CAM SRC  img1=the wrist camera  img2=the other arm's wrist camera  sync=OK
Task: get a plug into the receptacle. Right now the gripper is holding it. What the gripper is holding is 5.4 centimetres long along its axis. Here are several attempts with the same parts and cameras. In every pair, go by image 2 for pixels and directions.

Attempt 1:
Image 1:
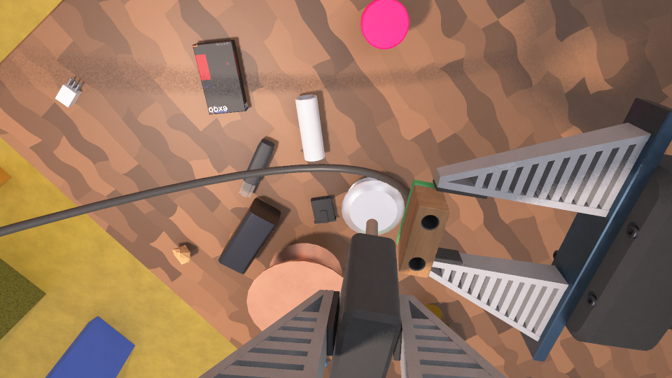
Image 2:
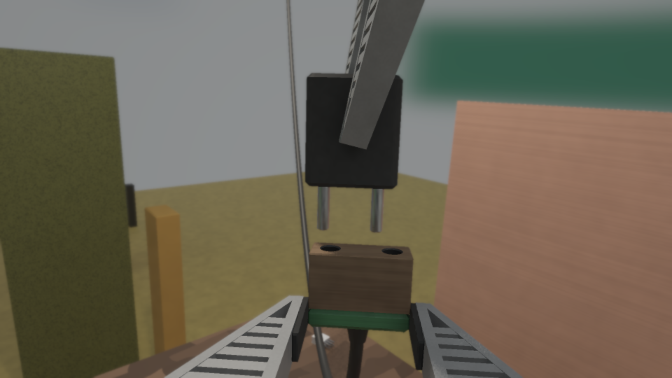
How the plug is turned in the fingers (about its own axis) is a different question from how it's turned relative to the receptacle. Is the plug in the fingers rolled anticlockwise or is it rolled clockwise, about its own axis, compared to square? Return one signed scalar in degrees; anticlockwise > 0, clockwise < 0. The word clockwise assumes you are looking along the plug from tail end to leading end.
-8

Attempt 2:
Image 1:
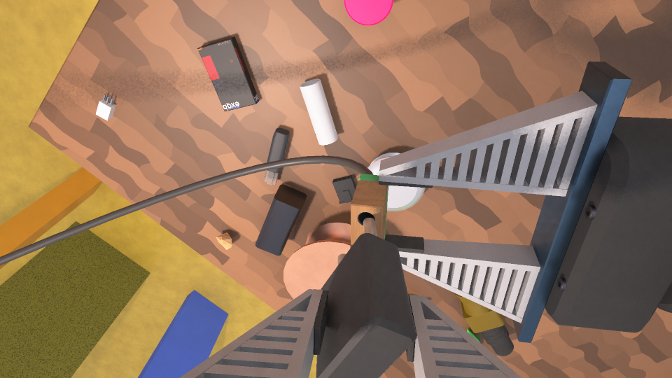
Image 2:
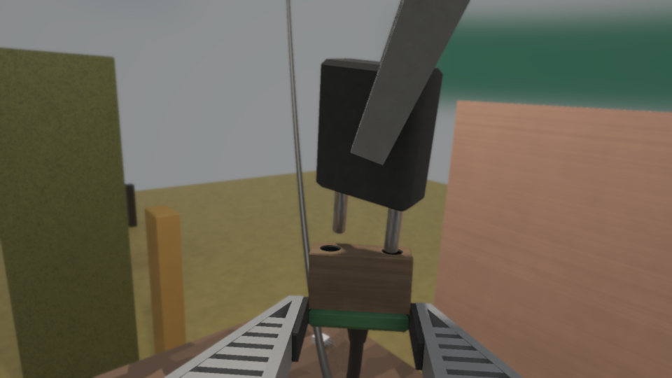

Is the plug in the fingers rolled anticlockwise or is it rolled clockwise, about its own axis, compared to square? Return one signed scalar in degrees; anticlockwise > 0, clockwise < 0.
-30
